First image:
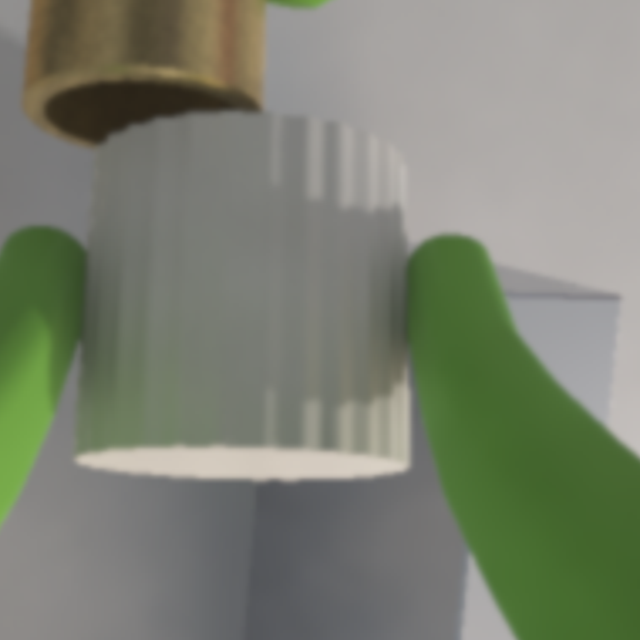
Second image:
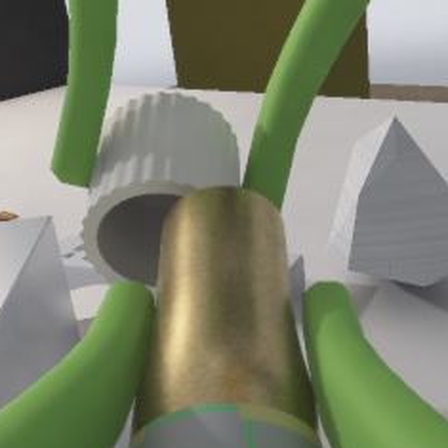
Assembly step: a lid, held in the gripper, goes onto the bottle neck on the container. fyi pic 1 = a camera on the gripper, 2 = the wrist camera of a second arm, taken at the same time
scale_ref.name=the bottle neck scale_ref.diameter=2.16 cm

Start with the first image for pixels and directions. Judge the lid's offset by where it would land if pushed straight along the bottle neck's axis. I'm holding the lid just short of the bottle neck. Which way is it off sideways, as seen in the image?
Right.
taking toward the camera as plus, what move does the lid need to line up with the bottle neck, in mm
+6.7 mm
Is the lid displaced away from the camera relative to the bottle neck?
Yes
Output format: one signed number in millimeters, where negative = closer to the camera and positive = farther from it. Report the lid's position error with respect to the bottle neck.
6.7
